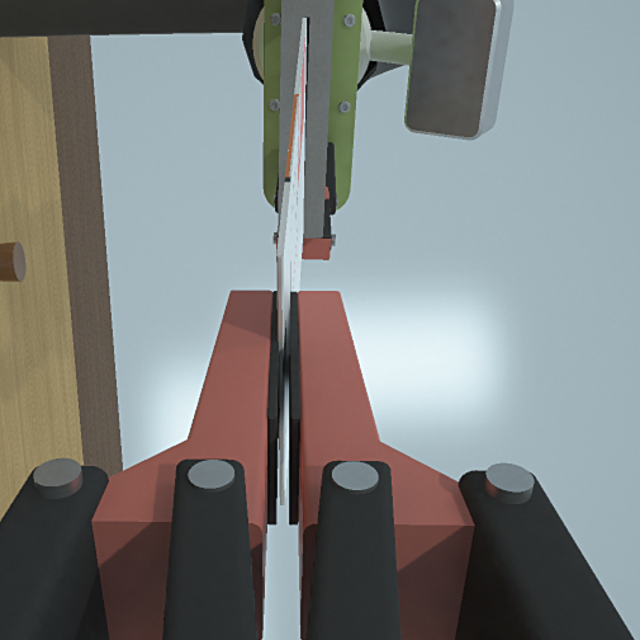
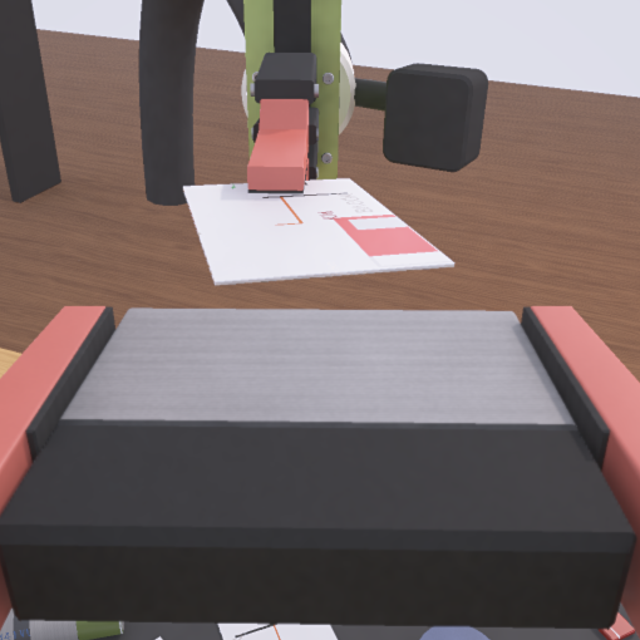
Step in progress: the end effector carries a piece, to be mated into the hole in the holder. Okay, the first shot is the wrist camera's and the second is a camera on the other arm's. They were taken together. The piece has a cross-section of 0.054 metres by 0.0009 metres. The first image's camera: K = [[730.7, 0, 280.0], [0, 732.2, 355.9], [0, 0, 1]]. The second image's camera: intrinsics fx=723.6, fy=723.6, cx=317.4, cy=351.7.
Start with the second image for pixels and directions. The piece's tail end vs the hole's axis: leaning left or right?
Left
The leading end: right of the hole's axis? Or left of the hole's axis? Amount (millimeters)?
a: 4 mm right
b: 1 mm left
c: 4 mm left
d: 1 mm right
a
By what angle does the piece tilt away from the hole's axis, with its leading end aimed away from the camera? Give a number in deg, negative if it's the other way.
-1
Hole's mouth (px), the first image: (303, 123)
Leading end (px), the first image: (303, 136)
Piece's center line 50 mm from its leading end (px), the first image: (292, 261)
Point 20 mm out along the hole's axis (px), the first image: (302, 139)
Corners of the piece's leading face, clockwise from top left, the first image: (302, 24), (306, 24), (303, 227), (299, 227)
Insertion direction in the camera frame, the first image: [0.04, -0.48, 0.88]
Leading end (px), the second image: (339, 274)
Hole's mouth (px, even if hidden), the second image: (320, 345)
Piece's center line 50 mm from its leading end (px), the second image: (291, 213)
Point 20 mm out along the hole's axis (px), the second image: (321, 300)
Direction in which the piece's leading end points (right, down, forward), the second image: [0.24, 0.43, -0.87]
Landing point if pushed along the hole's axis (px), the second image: (341, 344)
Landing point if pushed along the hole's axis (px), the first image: (305, 110)
